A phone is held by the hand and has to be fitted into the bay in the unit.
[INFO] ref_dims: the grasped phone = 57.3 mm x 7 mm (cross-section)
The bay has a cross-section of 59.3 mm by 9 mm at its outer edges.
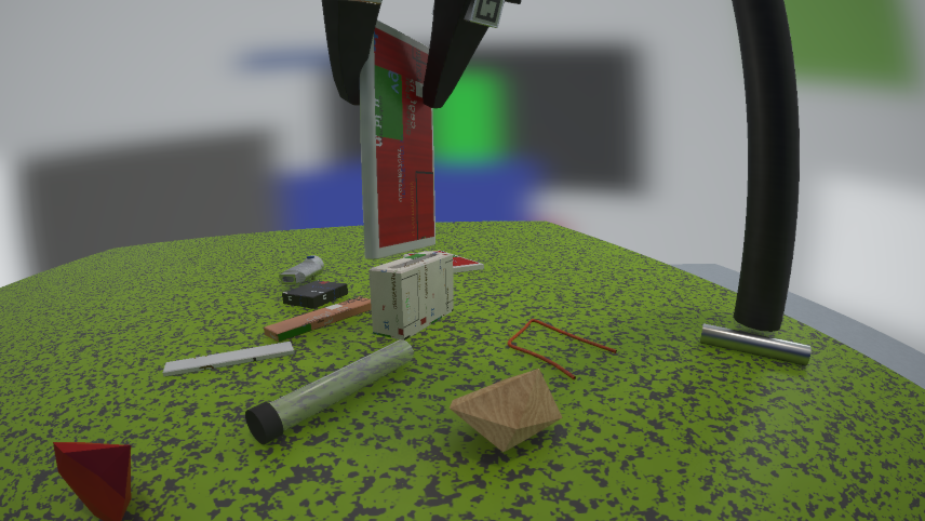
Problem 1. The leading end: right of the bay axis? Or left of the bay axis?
left
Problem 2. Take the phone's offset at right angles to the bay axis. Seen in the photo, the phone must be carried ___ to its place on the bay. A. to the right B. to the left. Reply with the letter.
A
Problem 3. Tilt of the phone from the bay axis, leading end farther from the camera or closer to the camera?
closer
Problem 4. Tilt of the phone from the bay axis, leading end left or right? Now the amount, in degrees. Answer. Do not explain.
1° left
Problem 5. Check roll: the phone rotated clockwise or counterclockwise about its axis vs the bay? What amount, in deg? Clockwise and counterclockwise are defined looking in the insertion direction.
1° counterclockwise
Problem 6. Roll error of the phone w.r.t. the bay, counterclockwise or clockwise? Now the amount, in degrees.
1° counterclockwise
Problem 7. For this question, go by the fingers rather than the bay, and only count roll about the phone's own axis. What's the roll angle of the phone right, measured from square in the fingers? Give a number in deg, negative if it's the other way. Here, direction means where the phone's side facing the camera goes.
28
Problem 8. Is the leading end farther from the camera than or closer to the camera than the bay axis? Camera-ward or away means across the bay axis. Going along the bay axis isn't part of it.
closer
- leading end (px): (404, 251)
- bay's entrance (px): (415, 260)
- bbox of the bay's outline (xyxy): [389, 253, 437, 268]
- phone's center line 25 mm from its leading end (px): (402, 200)
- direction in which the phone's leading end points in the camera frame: [0.03, 0.97, 0.25]
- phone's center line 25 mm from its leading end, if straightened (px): (402, 200)
